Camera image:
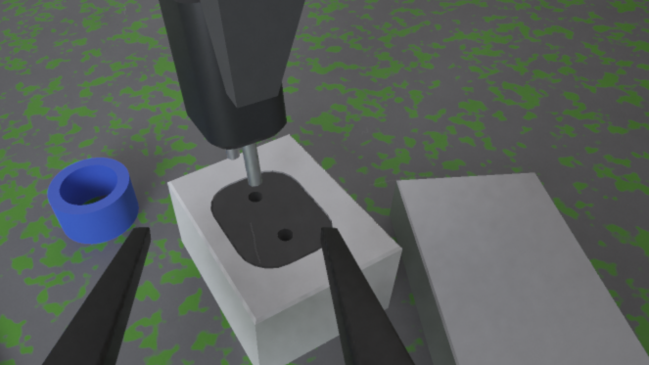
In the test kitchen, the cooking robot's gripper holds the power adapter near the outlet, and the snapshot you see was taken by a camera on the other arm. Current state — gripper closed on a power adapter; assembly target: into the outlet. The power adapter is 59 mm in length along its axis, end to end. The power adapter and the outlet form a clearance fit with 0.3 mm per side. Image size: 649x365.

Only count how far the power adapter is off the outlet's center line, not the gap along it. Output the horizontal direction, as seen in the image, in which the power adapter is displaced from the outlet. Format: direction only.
left

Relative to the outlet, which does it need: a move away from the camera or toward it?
toward

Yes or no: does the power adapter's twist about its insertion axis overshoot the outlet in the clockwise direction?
Yes

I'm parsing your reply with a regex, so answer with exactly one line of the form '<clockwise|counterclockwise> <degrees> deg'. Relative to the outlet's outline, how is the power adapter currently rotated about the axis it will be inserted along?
clockwise 5 deg

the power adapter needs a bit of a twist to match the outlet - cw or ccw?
ccw

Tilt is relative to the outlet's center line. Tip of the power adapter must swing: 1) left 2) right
1

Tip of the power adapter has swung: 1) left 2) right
2

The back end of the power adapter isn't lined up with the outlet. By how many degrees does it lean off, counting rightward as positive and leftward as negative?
-5°

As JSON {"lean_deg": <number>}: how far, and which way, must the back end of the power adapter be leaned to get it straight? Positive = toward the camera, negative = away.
{"lean_deg": 11}
